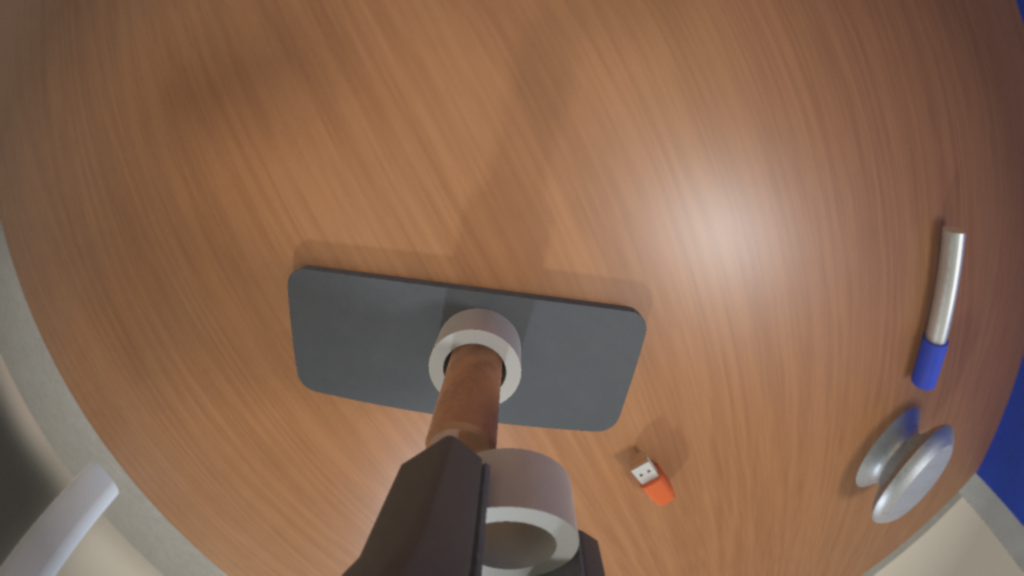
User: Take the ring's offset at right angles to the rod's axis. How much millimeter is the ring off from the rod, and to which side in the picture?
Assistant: 11.5 mm to the right
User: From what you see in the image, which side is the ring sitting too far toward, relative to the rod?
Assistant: The right
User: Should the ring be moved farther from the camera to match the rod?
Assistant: No
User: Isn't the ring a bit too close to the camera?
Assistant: No
